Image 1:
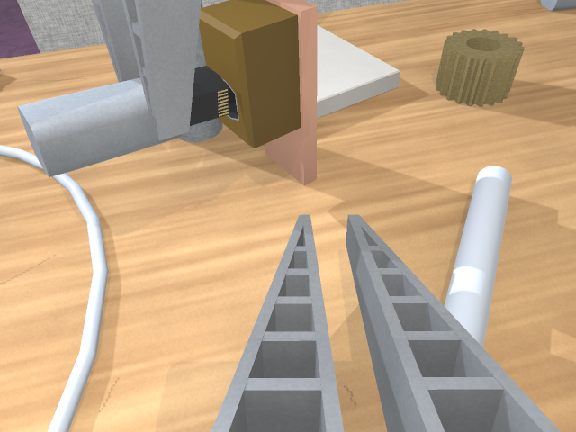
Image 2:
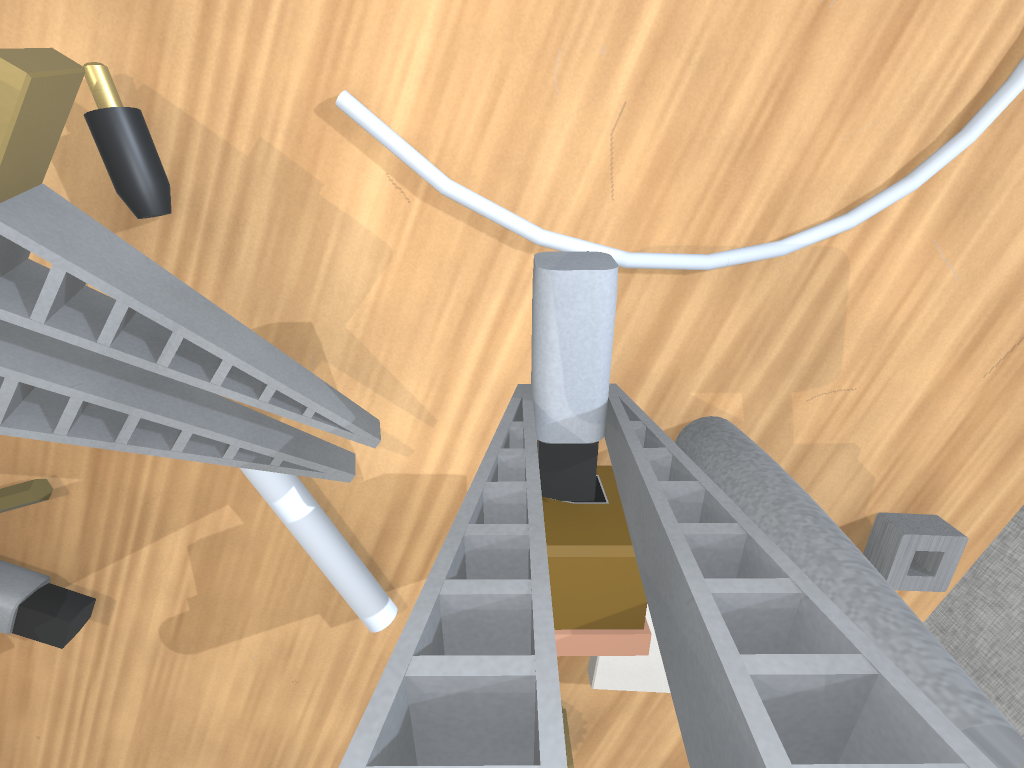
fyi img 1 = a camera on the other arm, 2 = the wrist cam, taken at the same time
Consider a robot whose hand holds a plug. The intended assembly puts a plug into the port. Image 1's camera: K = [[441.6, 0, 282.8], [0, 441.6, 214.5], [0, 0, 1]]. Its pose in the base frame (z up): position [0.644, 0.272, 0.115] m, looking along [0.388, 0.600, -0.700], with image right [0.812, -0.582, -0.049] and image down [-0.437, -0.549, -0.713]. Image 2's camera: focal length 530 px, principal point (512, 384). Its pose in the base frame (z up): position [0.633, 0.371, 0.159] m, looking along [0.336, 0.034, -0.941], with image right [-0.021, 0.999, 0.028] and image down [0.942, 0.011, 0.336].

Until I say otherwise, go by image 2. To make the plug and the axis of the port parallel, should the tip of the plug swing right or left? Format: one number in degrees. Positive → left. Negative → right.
+0.5
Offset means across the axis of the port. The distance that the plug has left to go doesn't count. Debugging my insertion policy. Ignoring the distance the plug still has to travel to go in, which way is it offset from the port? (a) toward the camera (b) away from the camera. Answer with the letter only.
a
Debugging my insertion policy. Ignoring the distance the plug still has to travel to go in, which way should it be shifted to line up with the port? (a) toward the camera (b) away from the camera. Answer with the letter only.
b
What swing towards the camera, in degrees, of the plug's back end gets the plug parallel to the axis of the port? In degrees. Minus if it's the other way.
-6.8
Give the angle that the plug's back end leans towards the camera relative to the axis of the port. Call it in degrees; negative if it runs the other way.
+6.8
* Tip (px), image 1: (218, 92)
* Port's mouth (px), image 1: (226, 98)
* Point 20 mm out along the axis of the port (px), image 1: (171, 120)
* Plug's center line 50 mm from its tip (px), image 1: (51, 137)
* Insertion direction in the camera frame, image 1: [0.81, -0.44, 0.39]
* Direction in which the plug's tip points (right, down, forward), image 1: [0.80, -0.37, 0.48]
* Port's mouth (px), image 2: (576, 488)
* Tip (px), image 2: (563, 484)
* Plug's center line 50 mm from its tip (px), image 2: (573, 282)
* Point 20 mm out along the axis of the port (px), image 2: (581, 416)
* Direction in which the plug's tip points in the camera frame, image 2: [0.00, 0.90, 0.44]
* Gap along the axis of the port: 4.4 mm
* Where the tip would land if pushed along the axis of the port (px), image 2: (562, 500)
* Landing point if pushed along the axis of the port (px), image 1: (230, 88)
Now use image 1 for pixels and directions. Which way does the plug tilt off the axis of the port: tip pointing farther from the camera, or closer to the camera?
Farther
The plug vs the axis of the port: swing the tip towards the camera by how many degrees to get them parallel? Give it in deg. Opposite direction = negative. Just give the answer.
+4.8
